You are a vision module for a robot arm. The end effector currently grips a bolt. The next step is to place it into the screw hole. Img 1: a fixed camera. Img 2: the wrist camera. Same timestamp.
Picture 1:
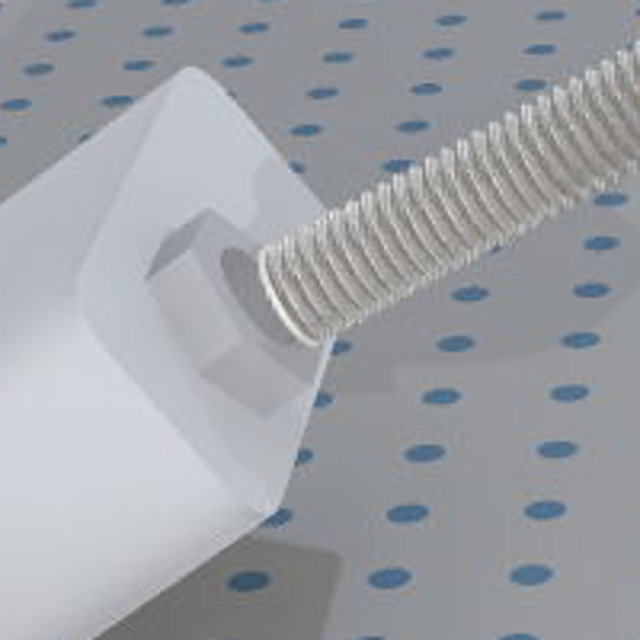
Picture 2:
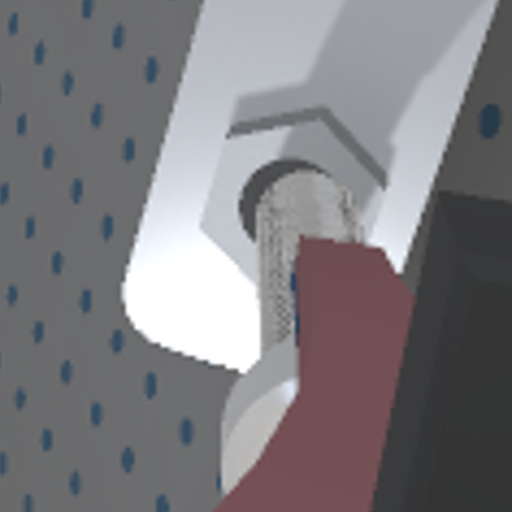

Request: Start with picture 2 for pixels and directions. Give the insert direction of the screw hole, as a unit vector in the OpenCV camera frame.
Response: [0.08, -0.42, 0.90]

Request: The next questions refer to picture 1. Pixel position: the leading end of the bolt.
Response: x=286, y=299

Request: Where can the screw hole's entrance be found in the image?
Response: x=259, y=296

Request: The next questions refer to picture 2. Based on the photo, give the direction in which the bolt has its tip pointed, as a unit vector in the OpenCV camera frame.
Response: [-0.04, -0.43, 0.90]

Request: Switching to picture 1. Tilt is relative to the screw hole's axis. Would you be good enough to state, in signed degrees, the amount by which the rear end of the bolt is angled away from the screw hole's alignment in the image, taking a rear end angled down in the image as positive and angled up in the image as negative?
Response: +7°

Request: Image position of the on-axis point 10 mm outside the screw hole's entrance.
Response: x=333, y=243

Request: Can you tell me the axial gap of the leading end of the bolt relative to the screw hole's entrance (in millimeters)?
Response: 2.0

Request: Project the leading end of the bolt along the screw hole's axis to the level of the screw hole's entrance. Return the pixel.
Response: x=271, y=309

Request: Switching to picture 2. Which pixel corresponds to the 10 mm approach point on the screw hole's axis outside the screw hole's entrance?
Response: x=282, y=237

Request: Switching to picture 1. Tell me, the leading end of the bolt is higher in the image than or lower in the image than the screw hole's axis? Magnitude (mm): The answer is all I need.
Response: 1.8 mm lower

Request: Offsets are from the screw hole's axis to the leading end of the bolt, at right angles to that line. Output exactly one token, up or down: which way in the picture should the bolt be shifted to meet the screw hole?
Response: up

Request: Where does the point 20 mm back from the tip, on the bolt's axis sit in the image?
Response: x=449, y=209

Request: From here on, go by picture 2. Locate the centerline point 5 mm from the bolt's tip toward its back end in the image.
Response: x=308, y=233

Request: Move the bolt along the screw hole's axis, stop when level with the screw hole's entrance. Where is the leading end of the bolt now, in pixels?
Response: x=307, y=213

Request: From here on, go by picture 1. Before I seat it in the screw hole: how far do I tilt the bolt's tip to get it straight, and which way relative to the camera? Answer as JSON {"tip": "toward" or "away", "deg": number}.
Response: {"tip": "away", "deg": 3}

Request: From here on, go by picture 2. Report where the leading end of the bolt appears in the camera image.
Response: x=306, y=219

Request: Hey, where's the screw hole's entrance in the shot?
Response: x=291, y=209

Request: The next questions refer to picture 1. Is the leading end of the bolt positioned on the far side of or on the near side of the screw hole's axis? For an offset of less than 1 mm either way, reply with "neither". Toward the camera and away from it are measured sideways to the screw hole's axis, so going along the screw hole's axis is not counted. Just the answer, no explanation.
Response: neither

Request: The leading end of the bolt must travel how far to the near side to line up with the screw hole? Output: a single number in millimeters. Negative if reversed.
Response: +0.6
